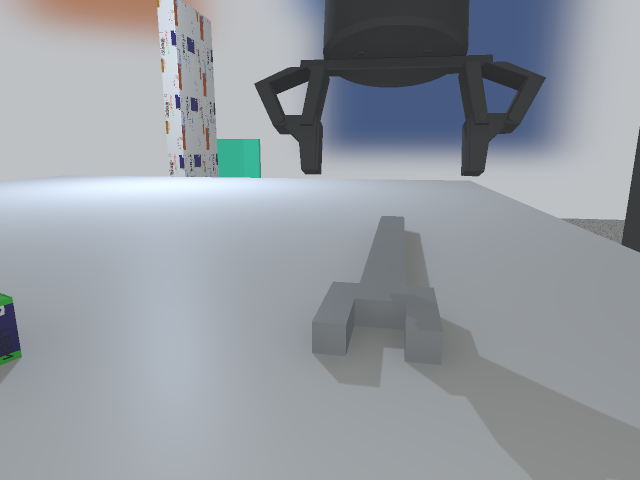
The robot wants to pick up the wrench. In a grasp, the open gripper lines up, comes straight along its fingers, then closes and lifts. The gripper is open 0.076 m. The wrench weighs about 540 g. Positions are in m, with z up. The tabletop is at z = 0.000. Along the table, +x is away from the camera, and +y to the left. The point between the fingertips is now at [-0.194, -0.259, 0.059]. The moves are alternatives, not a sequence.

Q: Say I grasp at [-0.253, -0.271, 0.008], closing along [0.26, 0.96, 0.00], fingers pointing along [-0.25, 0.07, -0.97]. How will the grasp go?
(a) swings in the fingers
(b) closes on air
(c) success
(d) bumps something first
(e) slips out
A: d

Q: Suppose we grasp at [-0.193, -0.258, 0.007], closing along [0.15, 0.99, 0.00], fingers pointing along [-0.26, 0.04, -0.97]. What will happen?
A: It's held firmly, and lifts cleanly.

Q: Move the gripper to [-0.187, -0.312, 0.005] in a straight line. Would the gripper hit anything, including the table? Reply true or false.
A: true
